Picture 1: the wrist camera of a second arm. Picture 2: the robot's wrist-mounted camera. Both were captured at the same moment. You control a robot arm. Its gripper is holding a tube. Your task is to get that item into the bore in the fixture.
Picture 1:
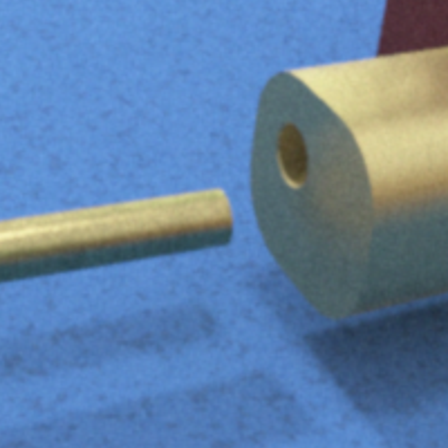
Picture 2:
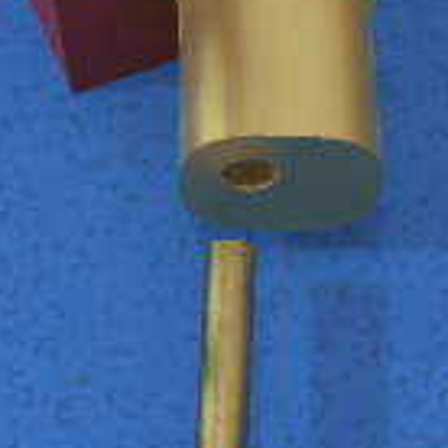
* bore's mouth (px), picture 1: (291,155)
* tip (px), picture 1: (221,217)
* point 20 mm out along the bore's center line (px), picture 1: (145,180)
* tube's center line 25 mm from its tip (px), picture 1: (33,246)
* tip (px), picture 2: (230,251)
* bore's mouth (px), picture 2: (249,175)
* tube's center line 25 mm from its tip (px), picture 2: (223,407)
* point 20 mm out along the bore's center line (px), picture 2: (251,299)
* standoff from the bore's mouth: 8 mm
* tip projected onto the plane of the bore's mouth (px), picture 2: (230,206)
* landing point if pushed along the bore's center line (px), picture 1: (273,206)

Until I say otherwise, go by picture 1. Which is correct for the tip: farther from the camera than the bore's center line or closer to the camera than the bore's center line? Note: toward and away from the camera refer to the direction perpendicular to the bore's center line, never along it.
farther

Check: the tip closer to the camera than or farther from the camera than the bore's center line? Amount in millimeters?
farther, 8 mm

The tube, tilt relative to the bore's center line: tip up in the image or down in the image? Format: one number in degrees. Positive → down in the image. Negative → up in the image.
2

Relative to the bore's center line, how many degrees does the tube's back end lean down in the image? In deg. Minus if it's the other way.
-2

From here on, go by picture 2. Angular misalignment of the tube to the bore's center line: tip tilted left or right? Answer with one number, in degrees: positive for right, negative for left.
2

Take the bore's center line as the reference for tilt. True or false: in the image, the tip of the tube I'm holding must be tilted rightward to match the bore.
False
